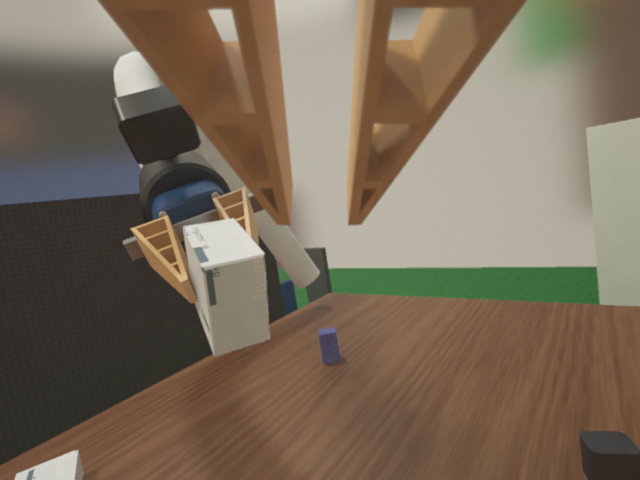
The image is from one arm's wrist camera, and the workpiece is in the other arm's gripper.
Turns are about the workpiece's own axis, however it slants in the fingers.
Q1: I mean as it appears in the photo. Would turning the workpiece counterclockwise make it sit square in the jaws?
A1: yes
